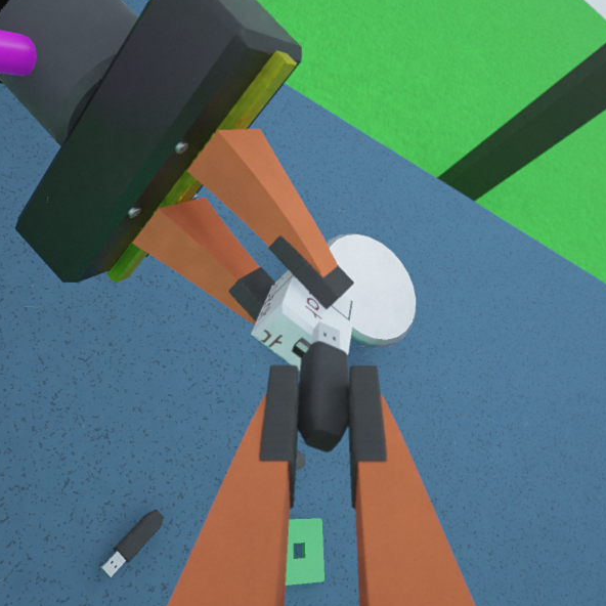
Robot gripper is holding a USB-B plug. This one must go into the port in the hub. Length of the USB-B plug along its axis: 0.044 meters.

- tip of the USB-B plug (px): (324, 332)
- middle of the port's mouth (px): (304, 350)
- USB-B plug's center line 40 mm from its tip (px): (323, 428)
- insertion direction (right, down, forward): [0.12, -0.45, 0.89]
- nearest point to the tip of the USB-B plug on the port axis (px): (303, 351)
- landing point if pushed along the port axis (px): (324, 331)
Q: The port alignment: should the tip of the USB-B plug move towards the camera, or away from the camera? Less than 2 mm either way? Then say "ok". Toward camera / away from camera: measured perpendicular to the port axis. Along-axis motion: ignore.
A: away
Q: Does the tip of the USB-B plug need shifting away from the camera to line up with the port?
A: yes
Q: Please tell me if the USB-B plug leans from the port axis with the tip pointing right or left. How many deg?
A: left, 8°
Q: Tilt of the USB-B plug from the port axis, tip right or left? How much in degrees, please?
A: left, 8°
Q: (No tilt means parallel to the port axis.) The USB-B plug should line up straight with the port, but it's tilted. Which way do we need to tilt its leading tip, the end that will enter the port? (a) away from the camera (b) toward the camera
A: a
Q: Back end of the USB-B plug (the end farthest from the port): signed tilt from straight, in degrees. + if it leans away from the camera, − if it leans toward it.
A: 4°
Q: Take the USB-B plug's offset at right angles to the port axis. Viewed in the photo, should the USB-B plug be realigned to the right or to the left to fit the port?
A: Left
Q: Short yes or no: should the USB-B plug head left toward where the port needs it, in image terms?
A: Yes
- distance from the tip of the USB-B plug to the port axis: 11 mm
